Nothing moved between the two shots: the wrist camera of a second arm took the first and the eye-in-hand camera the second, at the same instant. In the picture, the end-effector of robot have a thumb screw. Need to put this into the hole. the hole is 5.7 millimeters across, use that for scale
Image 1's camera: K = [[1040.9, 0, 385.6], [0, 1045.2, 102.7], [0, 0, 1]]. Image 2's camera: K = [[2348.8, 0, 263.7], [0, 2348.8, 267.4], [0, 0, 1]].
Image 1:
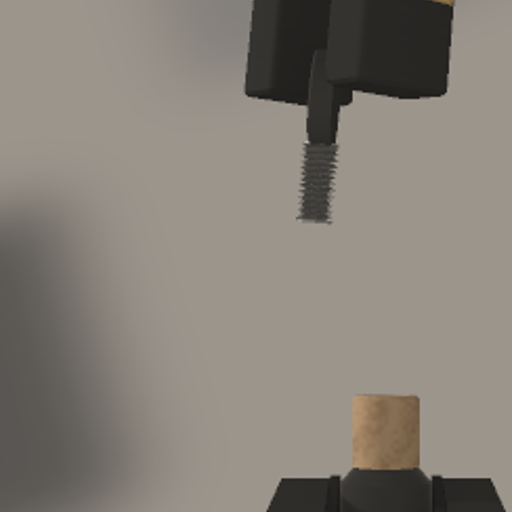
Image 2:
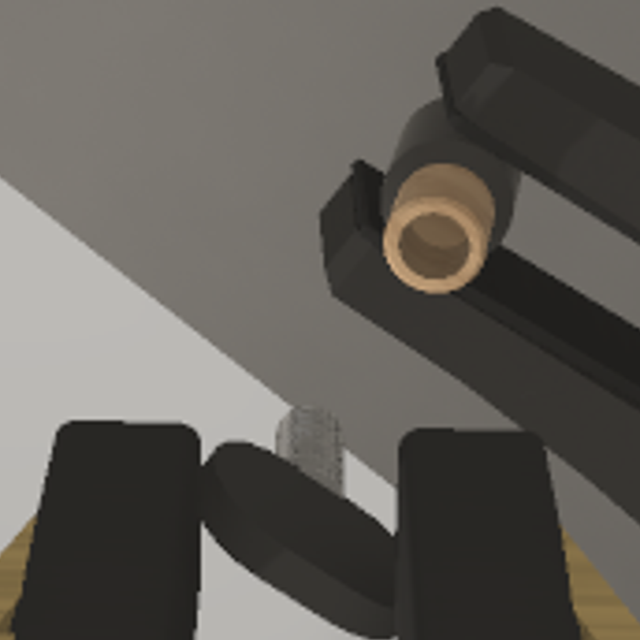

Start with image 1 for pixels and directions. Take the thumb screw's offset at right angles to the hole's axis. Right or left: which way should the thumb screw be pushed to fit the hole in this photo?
It should be pushed to the right.

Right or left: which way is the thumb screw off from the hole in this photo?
It's off to the left.

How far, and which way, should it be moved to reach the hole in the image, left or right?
9.3 mm right

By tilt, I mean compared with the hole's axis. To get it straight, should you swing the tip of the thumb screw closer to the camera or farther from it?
closer

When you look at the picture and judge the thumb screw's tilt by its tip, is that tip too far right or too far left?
The tip is too far left.

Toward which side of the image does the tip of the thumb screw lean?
Left

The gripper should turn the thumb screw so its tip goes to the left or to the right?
So the tip goes to the right.

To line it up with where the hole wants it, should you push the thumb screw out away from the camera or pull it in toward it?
Pull in
